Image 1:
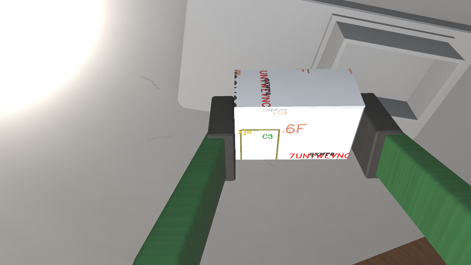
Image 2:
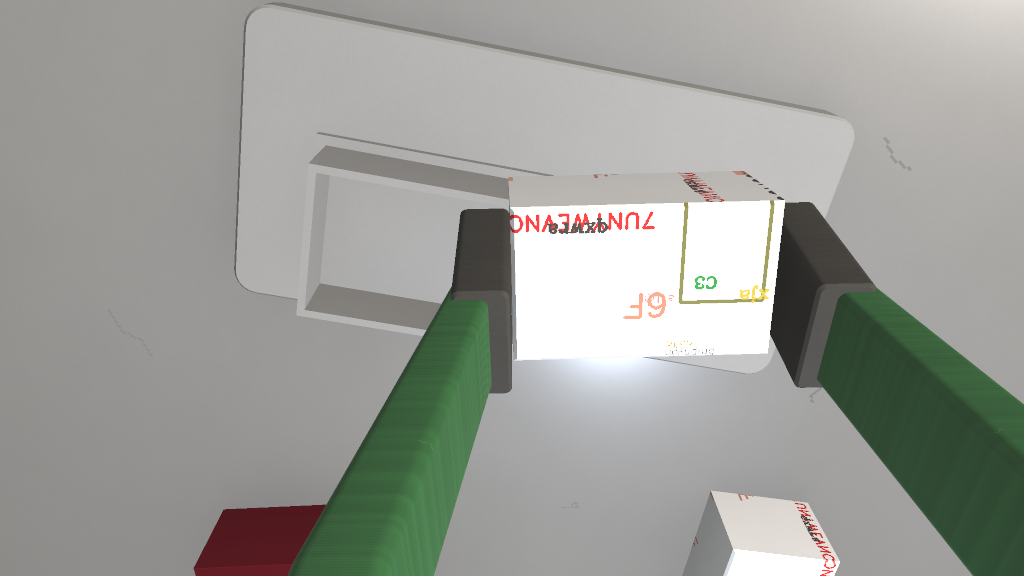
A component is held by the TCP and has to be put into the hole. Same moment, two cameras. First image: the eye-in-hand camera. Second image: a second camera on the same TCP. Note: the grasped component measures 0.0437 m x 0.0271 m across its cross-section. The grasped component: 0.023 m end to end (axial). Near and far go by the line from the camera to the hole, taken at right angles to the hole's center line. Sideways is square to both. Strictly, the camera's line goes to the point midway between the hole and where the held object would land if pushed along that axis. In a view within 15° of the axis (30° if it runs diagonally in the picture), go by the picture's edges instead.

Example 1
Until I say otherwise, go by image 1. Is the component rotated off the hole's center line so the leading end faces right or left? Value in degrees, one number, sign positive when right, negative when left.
2
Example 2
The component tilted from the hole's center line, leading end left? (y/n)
no
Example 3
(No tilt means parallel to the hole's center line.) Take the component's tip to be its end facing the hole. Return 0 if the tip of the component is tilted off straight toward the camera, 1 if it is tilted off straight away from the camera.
0
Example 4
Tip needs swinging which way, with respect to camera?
Away from the camera.
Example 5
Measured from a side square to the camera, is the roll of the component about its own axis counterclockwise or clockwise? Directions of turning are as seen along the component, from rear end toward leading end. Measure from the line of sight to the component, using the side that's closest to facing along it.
clockwise
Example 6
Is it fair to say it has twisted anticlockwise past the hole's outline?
Yes
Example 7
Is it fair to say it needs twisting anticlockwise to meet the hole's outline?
No
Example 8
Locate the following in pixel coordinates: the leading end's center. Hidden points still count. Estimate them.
x=289, y=96
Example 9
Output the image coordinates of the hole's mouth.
x=385, y=85
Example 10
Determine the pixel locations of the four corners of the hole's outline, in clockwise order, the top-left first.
x=346, y=42, x=459, y=63, x=418, y=120, x=319, y=104
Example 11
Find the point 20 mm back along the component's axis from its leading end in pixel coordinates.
x=294, y=130
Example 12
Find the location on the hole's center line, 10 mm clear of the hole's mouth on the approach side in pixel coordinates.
x=394, y=100
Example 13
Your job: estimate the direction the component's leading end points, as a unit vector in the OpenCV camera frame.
[0.01, -0.71, 0.70]
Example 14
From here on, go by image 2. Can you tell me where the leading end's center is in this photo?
x=623, y=242
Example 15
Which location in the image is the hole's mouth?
x=426, y=264
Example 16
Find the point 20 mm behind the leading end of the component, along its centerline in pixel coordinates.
x=641, y=278
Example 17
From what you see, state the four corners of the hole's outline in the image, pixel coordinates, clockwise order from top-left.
x=316, y=172, x=554, y=215, x=525, y=346, x=304, y=309
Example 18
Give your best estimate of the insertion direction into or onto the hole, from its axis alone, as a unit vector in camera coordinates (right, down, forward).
[-0.01, -0.41, 0.91]
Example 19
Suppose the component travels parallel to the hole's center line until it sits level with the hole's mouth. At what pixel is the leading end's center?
x=622, y=240
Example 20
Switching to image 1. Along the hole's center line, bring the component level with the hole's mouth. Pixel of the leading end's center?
x=288, y=94
